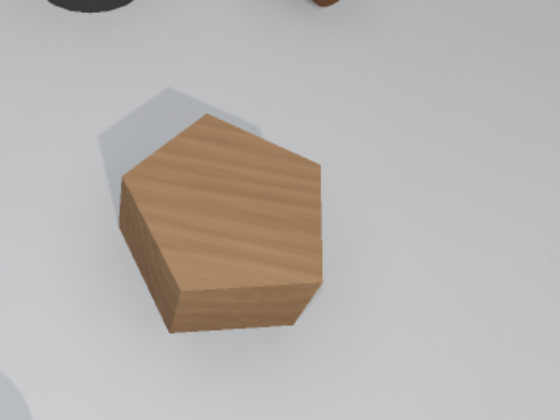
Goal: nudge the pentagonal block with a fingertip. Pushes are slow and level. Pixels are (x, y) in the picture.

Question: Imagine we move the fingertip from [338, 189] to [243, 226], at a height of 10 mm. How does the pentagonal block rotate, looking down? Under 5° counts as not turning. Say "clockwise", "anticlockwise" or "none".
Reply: none
